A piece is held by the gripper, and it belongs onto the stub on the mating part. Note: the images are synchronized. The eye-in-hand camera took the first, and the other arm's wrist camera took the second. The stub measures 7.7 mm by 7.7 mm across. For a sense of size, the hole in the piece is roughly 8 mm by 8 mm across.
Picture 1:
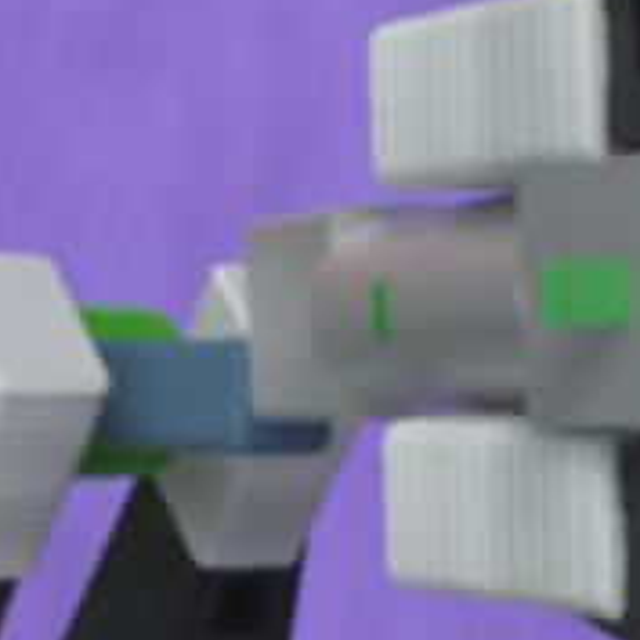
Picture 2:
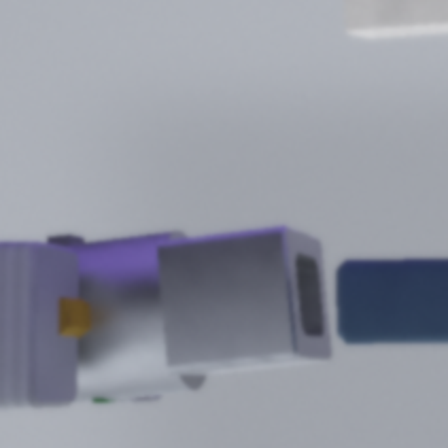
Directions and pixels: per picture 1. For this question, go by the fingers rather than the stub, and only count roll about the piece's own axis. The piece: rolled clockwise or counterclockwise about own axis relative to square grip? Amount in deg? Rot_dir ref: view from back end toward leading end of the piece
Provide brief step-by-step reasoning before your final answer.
Across its leading end, its midline runs from (331, 219) to (339, 415)
Square in the fingers, that would run from (331, 219) to (339, 415)
So it's rolled about 0°
Answer: 0°
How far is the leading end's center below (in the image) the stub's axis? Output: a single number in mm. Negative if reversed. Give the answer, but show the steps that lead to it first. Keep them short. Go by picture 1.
Leading end at (335, 317), stub at (288, 397)
Gap along the axis ≈ 4.6 mm
Pushed straight on, it lands at (298, 318)
Its miss has a component of 78.9 px up in the image
Scale that way ≈ 15.11 px/mm
Offset = 78.9 / 15.11 = 5.2 mm
Answer: -5.2
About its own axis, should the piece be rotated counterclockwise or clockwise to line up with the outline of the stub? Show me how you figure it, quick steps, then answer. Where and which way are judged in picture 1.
Across its leading end, its midline runs from (331, 219) to (339, 415)
Matched to the stub, that would run from (336, 219) to (334, 415)
So it's rolled about 3° counterclockwise
Answer: Clockwise
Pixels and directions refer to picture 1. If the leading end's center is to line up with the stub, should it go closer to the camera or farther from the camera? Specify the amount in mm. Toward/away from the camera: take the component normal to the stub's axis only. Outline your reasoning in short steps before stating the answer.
Picture 1: leading end at (335, 317), stub at (288, 397)
Picture 2: leading end at (310, 295), stub at (344, 302)
Let g be the gap along the axis, d the offset away from picture 1's camera, and s the offset downward in picture 1
s ≈ -5.2 mm
In picture 1 it looks 2.9 mm out along the axis: 0.51 g + 0.86 d + 0.03 s = 2.9
In picture 2 it looks 3.3 mm out along the axis: 0.97 g + 0.24 s = 3.3
Solving: g = 4.7 mm, d = 0.8 mm
Answer: Closer, 0.8 mm
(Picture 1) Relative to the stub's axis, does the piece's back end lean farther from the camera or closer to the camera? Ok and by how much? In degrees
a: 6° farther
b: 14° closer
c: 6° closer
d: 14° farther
c
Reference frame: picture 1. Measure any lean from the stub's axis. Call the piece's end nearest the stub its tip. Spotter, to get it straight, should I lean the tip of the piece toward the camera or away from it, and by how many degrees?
Toward the camera, 6°
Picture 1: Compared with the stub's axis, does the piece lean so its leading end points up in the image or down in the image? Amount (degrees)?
Down, 1°
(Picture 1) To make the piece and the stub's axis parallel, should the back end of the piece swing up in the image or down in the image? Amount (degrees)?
Down, 1°
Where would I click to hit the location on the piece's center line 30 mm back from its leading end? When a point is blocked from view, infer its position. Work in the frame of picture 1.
(588, 299)
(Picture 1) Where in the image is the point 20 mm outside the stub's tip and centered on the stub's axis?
(463, 402)
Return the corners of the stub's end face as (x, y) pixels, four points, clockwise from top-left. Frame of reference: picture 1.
(247, 349), (329, 350), (328, 444), (246, 445)
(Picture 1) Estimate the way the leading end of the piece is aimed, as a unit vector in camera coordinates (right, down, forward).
[-0.49, 0.04, 0.87]
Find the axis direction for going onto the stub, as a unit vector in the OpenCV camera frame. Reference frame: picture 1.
[-0.58, 0.03, 0.82]
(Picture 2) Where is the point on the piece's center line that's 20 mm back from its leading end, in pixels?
(114, 318)
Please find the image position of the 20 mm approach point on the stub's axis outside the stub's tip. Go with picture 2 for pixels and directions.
(136, 305)
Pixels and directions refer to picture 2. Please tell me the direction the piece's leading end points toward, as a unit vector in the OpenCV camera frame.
[0.99, -0.11, -0.12]
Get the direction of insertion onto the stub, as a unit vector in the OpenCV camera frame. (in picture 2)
[0.99, -0.01, -0.11]
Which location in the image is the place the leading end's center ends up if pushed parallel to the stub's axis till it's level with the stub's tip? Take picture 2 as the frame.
(357, 294)
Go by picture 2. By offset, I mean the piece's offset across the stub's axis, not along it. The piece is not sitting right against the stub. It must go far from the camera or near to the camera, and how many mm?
Near to the camera, by 5.2 mm.
